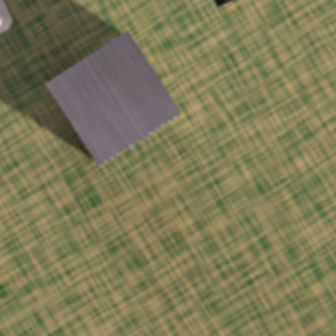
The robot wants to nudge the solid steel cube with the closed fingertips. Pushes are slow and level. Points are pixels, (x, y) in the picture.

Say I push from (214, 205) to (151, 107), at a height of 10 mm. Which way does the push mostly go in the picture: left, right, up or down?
up

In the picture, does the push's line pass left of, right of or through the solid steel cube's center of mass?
Right of it

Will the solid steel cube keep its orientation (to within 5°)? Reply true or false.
false
